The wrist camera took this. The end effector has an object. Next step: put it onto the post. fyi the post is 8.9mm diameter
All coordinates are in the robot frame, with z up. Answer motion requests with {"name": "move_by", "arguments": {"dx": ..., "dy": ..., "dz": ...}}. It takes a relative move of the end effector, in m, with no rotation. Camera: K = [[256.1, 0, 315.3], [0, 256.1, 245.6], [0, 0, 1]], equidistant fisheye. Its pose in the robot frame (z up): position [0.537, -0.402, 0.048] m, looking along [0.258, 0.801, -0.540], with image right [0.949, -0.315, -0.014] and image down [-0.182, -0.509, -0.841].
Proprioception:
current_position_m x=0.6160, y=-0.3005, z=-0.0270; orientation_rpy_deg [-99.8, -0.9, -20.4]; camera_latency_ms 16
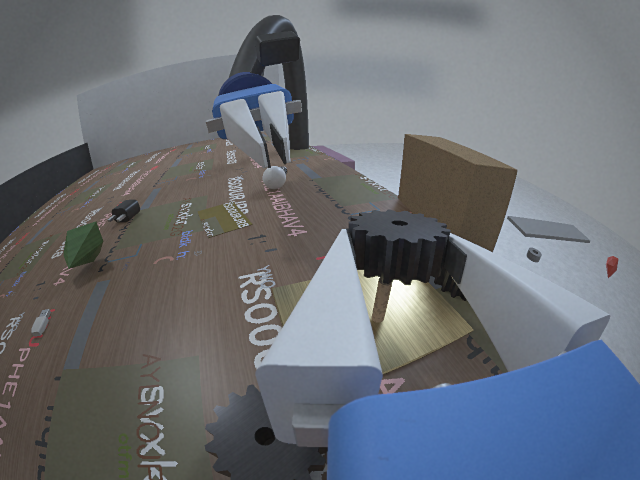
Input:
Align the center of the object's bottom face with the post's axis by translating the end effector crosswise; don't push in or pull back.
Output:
{"name": "move_by", "arguments": {"dx": -0.0024, "dy": 0.0027, "dz": 0.0000}}
